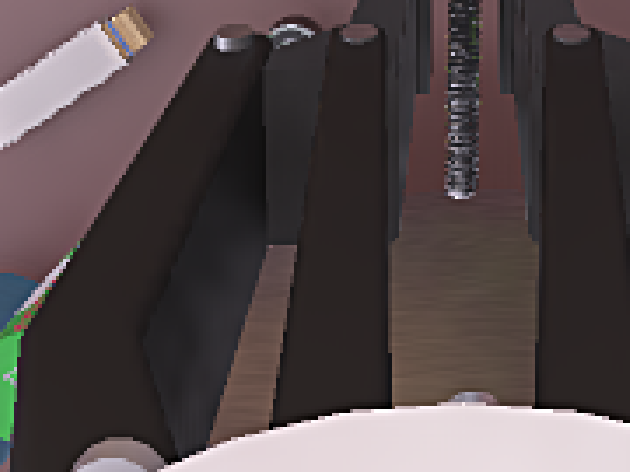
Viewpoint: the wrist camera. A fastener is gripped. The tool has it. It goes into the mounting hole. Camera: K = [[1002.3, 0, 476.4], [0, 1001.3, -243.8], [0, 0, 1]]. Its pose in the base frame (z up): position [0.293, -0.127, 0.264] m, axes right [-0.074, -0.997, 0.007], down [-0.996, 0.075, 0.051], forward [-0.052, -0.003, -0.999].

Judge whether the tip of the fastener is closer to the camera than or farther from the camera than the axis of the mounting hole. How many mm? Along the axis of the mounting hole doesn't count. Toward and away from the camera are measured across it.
14.6 mm farther
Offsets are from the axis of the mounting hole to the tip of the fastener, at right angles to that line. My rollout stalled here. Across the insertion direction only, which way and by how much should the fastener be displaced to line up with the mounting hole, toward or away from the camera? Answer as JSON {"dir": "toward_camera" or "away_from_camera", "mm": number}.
{"dir": "toward_camera", "mm": 14.6}
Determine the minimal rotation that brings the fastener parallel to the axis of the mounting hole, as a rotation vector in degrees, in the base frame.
[0, -4, 3]
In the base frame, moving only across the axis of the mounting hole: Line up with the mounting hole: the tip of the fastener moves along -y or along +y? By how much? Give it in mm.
0.8 mm -y
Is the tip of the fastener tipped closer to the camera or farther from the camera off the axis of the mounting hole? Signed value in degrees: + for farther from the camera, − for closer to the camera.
-3.5
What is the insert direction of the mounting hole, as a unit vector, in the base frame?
[-1.00, 0.03, 0.00]
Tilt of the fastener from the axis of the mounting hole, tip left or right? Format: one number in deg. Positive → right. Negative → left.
-3.5
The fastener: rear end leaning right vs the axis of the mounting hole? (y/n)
yes
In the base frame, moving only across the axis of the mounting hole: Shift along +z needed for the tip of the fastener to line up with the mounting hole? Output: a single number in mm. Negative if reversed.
14.6
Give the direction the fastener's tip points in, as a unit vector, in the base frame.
[-0.99, 0.09, 0.06]
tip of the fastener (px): (461, 191)
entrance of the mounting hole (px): (472, 412)
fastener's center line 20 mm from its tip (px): (463, 72)
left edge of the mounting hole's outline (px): (451, 413)
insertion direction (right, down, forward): [0.04, 1.00, 0.05]
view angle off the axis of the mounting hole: 53.9 degrees
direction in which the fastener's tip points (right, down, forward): [-0.02, 1.00, -0.01]
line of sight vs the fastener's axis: 67.2 degrees
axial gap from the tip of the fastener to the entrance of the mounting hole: 28.0 mm
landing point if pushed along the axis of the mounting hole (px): (468, 351)
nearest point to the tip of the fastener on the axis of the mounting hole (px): (465, 236)
